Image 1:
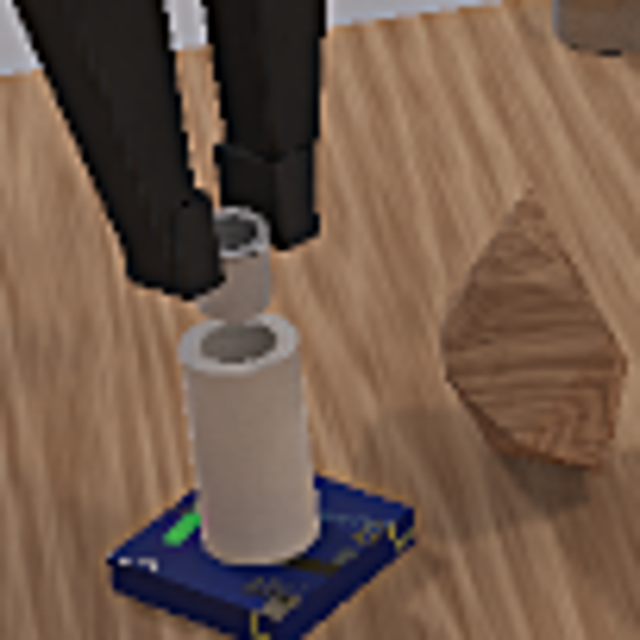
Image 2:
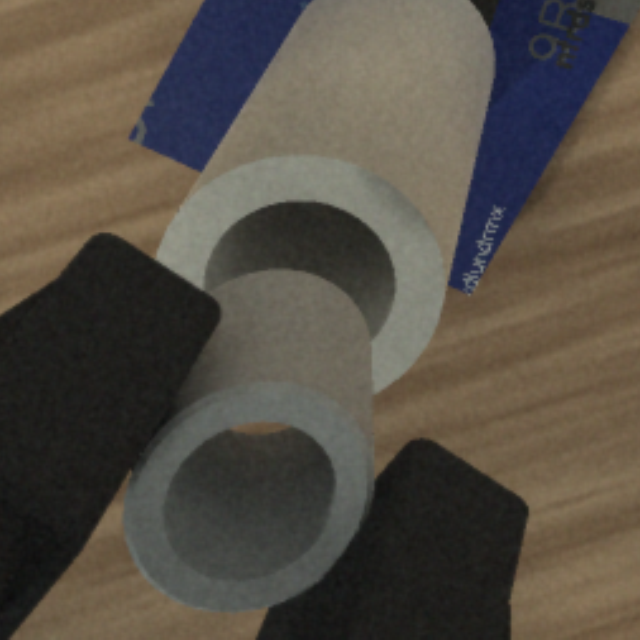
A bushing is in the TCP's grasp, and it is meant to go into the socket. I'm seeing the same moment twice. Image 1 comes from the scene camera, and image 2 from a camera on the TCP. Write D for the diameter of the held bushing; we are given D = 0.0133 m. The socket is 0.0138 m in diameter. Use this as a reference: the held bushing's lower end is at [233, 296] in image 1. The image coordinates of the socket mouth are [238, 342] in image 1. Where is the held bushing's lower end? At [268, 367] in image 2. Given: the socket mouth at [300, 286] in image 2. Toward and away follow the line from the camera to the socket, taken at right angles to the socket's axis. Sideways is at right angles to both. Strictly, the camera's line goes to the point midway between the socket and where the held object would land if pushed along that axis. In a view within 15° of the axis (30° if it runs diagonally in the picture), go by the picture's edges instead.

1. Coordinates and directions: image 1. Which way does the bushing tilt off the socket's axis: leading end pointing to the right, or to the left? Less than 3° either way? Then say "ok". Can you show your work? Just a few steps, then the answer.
Leading end at [233, 296]
10 mm back along its center line: [232, 253]
If it were straight, that would be at [227, 246]
The difference has a component of 4.2 px to the right
At about 5.84 px/mm, that's 4.2 / 5.84 = 0.7 mm
Its tail end leans asin(0.7 / 10) = 4° that way, so its leading end points to the left
Answer: Left

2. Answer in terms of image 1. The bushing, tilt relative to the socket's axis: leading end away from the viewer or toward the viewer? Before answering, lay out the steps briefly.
Leading end at [233, 296]
10 mm back along its center line: [232, 253]
If it were straight, that would be at [227, 246]
The difference has a component of 6.1 px toward the viewer
At about 2.85 px/mm, that's 6.1 / 2.85 = 2.1 mm
Its tail end leans asin(2.1 / 10) = 12° that way, so its leading end points away from the viewer
Answer: Away
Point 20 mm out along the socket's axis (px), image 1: [226, 242]
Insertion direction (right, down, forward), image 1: [0.06, 0.91, 0.40]
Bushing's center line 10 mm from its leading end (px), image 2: [257, 452]
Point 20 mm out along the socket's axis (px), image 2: [219, 484]
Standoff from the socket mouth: 9.3 mm
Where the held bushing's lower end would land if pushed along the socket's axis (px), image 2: [301, 286]
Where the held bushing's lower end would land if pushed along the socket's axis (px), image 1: [238, 342]
